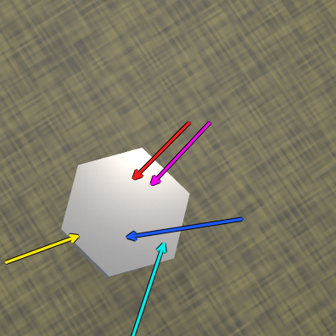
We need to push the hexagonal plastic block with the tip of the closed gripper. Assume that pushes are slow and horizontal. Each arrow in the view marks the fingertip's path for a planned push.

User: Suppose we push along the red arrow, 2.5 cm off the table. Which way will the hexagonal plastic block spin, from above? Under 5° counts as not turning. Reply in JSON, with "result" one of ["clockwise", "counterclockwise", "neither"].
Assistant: {"result": "counterclockwise"}
